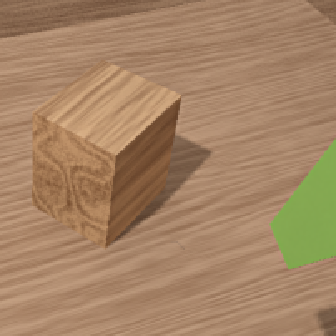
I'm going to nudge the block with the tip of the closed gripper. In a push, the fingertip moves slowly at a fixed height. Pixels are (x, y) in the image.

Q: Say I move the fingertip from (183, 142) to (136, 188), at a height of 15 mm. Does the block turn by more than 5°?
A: Yes
